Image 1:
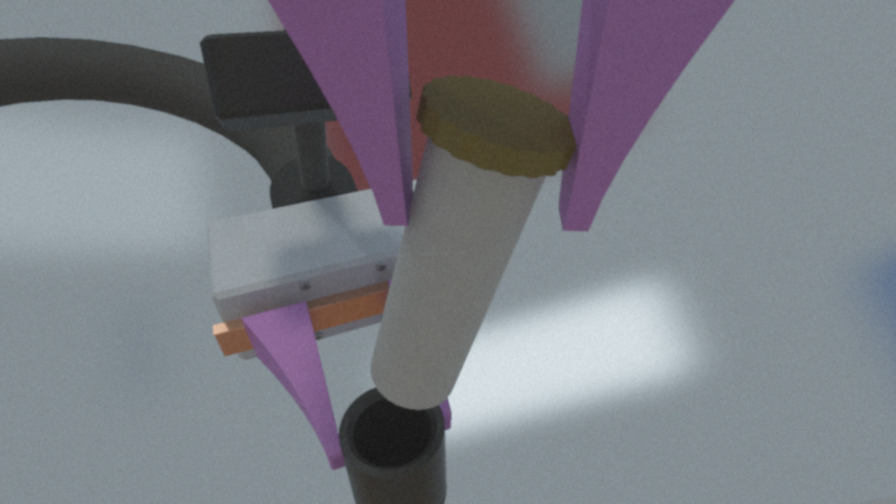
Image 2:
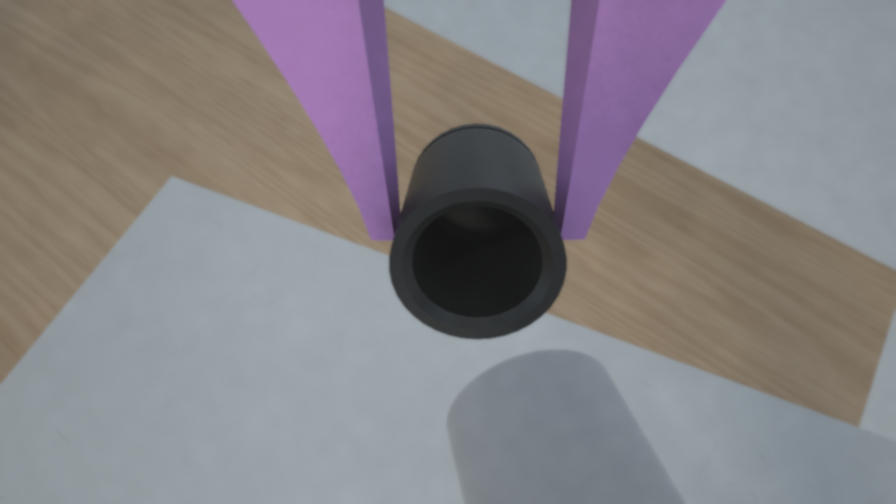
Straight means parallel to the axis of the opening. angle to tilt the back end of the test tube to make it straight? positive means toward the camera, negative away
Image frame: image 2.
+7°

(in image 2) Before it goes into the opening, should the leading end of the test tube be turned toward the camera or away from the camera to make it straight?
away

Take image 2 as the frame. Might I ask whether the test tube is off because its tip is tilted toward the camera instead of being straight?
Yes

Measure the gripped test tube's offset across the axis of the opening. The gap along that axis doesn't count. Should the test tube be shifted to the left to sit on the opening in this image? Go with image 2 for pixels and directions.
Yes

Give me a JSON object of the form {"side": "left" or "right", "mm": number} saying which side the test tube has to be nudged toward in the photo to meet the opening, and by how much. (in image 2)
{"side": "left", "mm": 7.4}

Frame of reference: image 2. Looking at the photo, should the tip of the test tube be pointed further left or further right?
It should be pointed further right.

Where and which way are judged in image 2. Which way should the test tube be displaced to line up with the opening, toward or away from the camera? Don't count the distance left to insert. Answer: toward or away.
toward

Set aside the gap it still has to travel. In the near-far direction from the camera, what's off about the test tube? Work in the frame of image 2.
It's too far from the camera.
